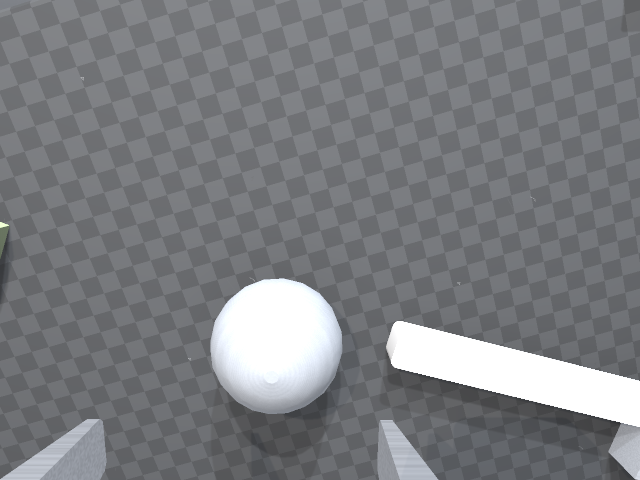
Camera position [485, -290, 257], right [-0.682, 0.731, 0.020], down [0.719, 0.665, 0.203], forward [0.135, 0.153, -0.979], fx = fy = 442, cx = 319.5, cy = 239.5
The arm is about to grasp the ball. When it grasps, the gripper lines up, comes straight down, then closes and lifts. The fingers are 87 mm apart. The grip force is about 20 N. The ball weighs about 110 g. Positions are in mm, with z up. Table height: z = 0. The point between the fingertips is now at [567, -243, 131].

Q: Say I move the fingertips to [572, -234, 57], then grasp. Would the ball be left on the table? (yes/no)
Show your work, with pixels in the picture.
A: Open fingertips: [184, 359] and [362, 361]
Their height above the table: 57 mm
Way in: clear.
The fingers overlap it by 13 mm from their tips.
They meet a corner or a slope.
That's too steep for friction to hold.
Answer: yes

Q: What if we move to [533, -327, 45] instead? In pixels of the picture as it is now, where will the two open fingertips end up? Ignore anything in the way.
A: [90, 168] and [276, 171]

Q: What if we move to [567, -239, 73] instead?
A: [171, 361] and [365, 363]

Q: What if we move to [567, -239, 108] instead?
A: [142, 406] and [376, 407]
